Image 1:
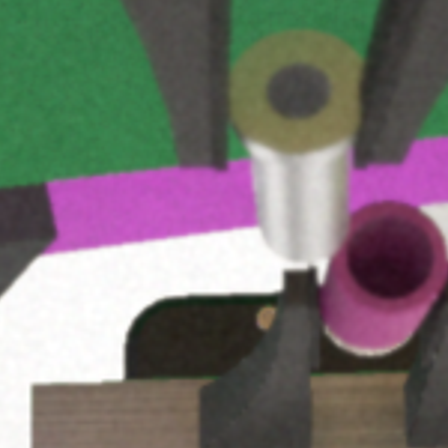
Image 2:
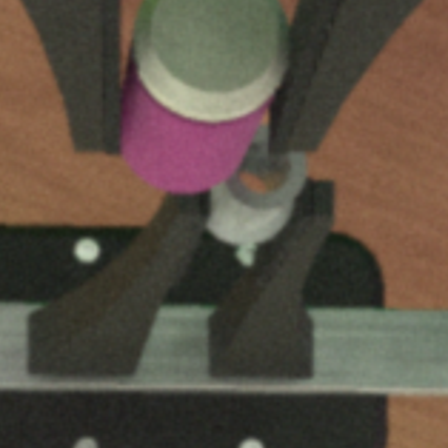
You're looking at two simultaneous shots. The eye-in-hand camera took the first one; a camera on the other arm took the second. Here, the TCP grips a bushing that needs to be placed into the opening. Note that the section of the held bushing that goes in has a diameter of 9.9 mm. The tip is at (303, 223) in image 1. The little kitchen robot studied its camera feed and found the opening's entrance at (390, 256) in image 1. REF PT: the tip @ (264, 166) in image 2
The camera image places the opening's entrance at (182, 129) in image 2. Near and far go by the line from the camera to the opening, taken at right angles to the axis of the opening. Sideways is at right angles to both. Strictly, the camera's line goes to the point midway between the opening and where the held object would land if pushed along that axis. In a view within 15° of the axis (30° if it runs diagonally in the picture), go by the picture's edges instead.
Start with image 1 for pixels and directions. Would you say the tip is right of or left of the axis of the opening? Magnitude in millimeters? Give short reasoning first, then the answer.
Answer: Tip at (303, 223), opening at (390, 256)
Gap along the axis ≈ 12.3 mm
Pushed straight in, it lands at (297, 255)
Its miss has a component of 89.1 px left
Scale that way ≈ 8.46 px/mm
Offset = 89.1 / 8.46 = 10.5 mm
Answer: Left, 10.5 mm
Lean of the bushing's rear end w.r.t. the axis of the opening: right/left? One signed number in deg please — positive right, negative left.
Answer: -7
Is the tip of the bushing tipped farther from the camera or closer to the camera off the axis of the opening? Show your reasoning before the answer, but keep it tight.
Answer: Tip at (303, 223)
20 mm back along its center line: (299, 125)
If it were straight, that would be at (316, 160)
The difference has a component of 29.9 px farther from the camera
At about 10.06 px/mm, that's 29.9 / 10.06 = 3.0 mm
Its rear end leans asin(3.0 / 20) = 9° that way, so its tip points closer to the camera
Answer: Closer
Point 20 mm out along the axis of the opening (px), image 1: (413, 203)
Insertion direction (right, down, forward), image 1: [0.01, 0.14, 0.99]
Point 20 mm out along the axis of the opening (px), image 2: (162, 188)
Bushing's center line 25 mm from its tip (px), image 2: (244, 194)
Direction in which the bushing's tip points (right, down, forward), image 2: [0.00, 0.04, -1.00]
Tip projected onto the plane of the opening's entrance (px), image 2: (285, 128)
